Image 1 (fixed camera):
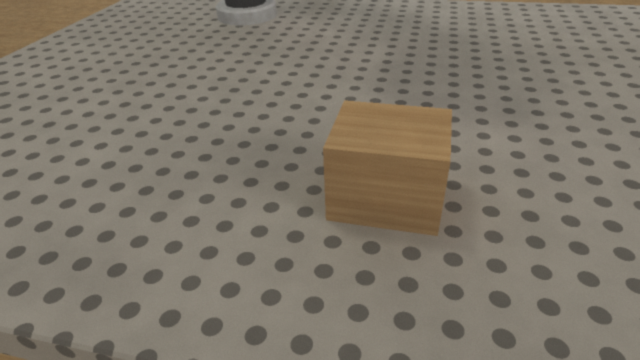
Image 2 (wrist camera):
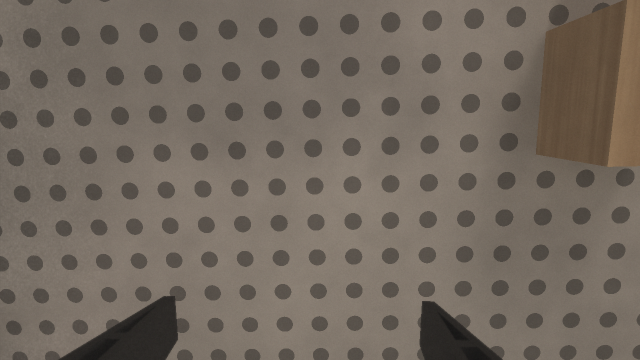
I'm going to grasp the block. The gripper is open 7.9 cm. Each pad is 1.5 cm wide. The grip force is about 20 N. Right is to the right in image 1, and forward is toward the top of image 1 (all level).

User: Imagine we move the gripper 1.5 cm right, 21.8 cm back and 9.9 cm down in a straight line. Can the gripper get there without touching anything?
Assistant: No
